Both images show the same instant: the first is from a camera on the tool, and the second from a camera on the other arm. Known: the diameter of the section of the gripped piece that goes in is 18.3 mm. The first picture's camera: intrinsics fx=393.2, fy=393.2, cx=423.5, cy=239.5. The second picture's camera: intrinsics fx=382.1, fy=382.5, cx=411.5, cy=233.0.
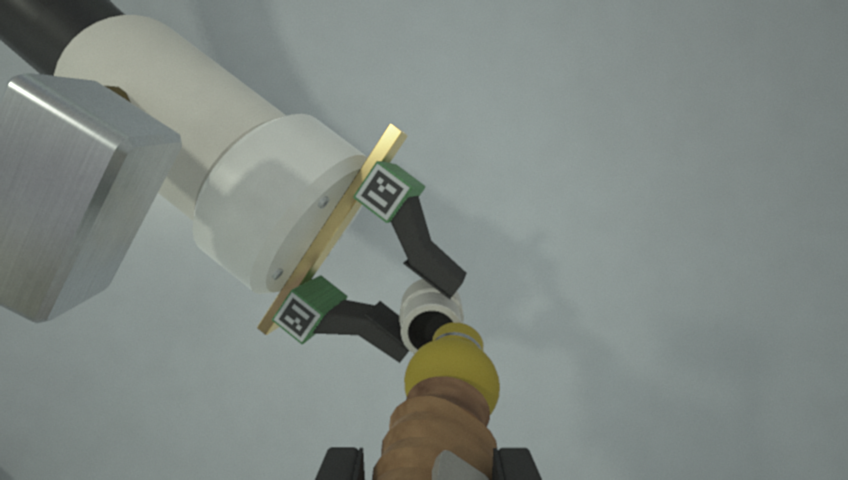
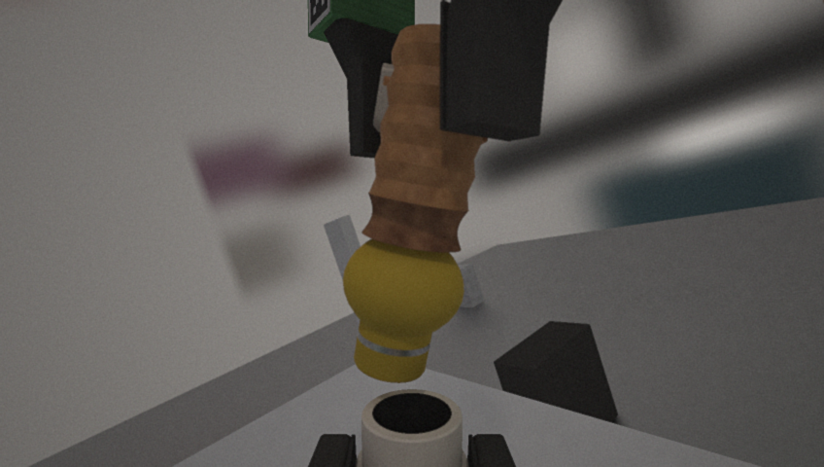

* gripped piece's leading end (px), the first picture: (458, 343)
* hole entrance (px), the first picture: (431, 332)
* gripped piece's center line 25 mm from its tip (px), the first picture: (450, 392)
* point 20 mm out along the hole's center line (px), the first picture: (432, 362)
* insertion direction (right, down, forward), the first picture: [0.01, -0.27, 0.96]
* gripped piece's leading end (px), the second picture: (389, 364)
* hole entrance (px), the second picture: (412, 411)
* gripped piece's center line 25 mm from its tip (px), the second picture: (406, 268)
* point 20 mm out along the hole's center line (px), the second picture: (412, 327)
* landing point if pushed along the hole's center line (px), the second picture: (389, 396)
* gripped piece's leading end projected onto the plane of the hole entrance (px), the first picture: (456, 331)
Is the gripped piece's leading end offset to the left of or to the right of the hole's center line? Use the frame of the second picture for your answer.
left
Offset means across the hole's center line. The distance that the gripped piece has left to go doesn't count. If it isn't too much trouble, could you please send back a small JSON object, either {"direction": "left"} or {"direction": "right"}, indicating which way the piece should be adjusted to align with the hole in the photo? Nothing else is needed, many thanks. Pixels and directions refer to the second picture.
{"direction": "right"}
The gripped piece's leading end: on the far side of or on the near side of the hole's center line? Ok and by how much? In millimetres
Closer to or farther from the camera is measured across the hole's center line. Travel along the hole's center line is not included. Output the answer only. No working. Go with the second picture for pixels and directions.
7.6 mm to the far side
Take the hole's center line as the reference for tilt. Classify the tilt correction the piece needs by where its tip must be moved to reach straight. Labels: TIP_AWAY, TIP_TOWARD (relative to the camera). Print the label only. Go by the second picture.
TIP_TOWARD
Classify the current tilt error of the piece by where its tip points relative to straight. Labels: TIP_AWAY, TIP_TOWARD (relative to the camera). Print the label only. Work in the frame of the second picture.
TIP_AWAY
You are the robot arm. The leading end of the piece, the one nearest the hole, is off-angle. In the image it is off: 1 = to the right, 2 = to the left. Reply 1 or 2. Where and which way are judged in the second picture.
2
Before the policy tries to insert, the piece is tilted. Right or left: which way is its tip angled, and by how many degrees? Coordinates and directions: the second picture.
Left, 10 degrees
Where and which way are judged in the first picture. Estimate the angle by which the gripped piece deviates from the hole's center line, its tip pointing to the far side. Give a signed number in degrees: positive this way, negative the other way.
-5
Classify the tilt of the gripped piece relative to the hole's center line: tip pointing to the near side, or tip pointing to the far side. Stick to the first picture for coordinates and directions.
near side
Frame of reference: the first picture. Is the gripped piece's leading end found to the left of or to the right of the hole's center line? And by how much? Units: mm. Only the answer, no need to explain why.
9.3 mm right
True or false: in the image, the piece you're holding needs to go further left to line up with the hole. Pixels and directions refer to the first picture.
True
